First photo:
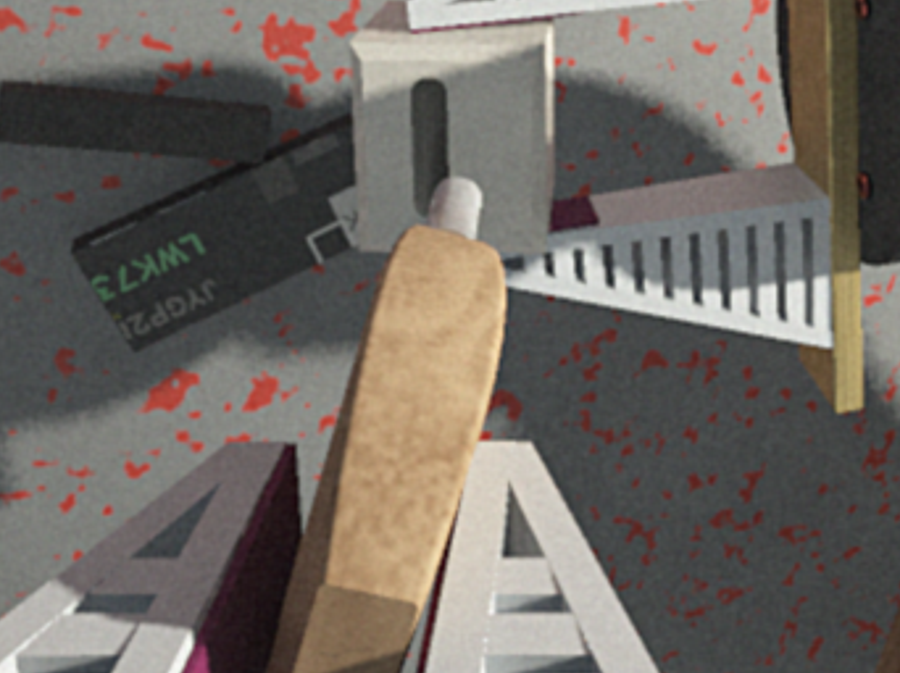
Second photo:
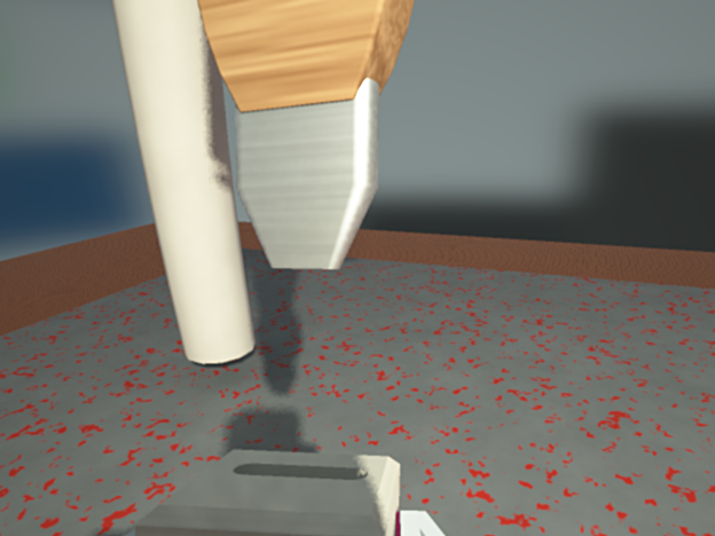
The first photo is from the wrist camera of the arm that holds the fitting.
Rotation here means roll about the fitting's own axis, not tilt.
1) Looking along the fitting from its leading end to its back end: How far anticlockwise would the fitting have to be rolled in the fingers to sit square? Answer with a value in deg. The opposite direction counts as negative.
-17
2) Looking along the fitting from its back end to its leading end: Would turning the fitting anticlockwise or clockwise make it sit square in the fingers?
anticlockwise
